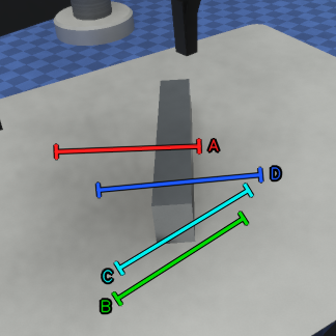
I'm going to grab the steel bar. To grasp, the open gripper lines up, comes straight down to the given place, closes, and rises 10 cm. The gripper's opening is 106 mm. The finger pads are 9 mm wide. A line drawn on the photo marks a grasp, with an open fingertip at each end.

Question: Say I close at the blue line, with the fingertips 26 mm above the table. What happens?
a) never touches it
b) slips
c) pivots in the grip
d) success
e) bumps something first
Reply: c
